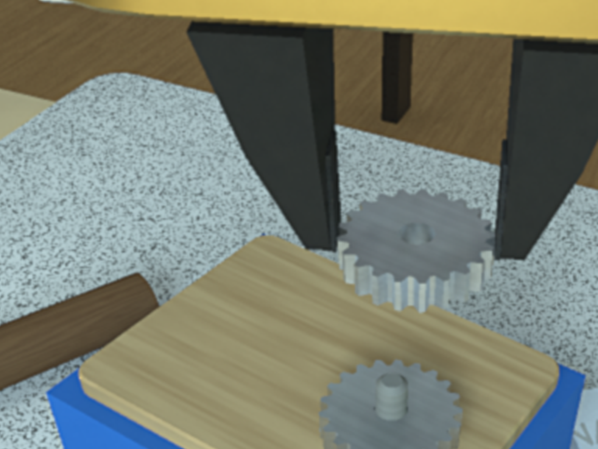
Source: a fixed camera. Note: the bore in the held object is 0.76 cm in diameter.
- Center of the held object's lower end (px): (416, 261)
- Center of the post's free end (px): (392, 380)
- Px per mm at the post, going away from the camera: 3.1
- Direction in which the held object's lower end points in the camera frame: [-0.05, 0.73, 0.69]
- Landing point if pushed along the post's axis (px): (412, 349)
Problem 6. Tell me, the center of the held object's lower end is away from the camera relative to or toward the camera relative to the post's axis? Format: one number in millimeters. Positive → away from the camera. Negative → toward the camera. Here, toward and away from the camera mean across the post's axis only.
+10.4
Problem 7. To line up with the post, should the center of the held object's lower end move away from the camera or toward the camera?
Toward
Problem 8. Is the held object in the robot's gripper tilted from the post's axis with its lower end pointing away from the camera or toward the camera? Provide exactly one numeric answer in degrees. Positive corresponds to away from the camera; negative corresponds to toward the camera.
+1.1
